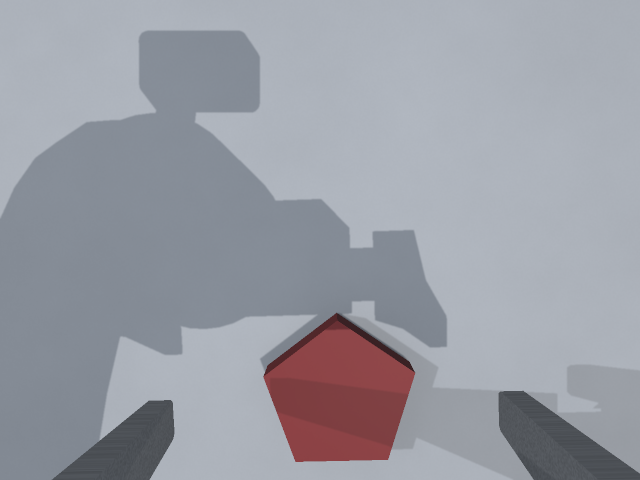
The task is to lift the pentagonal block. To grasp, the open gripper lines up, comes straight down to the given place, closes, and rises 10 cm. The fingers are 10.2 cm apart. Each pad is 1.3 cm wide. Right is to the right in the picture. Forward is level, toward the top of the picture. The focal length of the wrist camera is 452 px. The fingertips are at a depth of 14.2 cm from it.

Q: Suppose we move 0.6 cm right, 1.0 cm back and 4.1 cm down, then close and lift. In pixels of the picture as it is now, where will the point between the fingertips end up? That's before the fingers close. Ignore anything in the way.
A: (347, 390)

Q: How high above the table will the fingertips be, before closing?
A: 0.8 cm

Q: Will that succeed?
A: Yes
